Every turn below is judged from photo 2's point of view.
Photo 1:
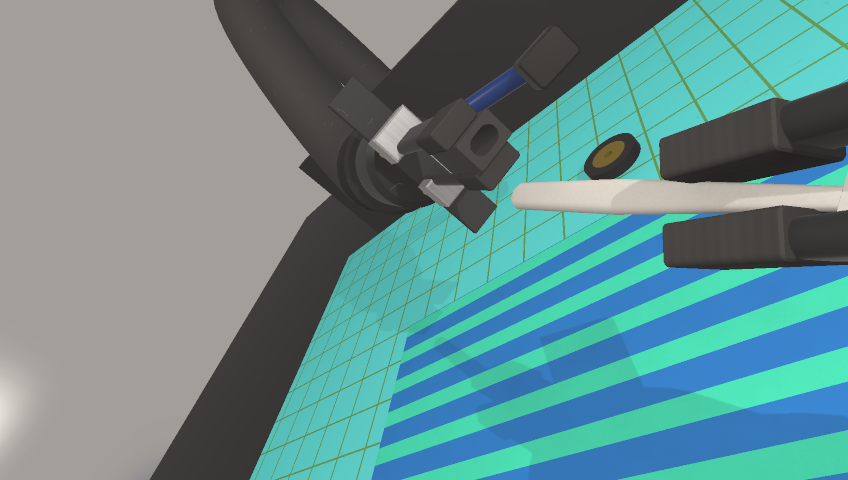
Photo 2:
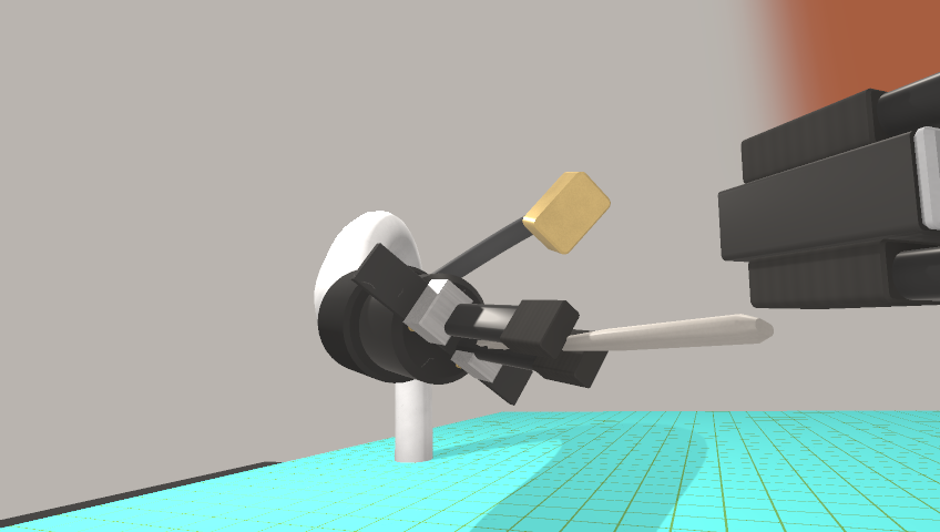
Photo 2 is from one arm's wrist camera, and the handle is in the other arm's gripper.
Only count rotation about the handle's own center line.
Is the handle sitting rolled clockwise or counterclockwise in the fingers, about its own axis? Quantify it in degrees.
Counterclockwise, 12°
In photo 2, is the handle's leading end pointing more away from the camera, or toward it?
Toward
